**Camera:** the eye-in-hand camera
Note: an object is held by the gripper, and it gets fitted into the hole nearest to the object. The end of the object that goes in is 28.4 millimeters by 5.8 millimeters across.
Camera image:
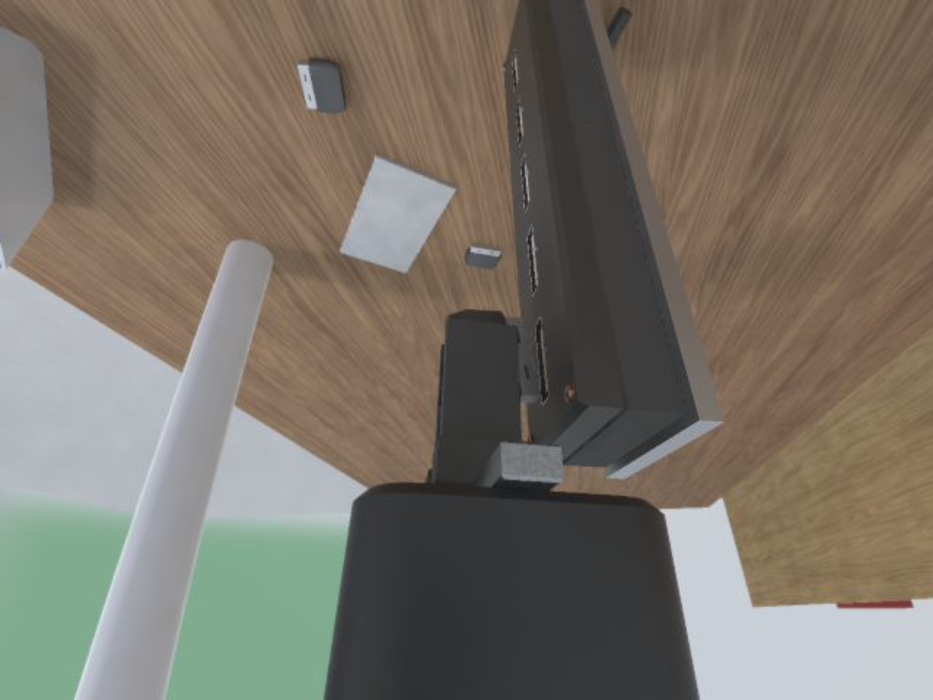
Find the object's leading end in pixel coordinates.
[528, 358]

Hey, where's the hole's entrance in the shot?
[541, 359]

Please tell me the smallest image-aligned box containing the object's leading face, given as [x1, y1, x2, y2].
[515, 316, 542, 403]

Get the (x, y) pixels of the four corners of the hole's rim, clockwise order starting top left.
[540, 316], [548, 396], [542, 404], [535, 327]

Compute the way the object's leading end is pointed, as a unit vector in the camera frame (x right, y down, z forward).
[0.94, 0.02, 0.33]

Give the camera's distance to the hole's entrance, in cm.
14.7 cm

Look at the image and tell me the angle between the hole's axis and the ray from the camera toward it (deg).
73

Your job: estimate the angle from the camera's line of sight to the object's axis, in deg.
63

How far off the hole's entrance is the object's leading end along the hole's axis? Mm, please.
4.8 mm

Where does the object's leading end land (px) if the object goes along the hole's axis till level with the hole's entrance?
[542, 359]

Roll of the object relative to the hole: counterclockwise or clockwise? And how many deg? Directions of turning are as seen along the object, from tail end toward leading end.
0 degrees

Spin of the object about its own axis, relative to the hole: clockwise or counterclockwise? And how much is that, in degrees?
0 degrees

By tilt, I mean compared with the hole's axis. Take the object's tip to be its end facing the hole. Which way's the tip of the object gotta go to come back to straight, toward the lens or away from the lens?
Toward

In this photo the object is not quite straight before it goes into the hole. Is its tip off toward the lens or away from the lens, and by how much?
Away from the lens, 11°

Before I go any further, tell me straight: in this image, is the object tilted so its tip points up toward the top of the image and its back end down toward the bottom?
Yes

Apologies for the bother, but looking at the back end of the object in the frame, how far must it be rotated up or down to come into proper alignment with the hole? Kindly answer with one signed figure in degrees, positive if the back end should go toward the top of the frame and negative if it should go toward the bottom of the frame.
+4°
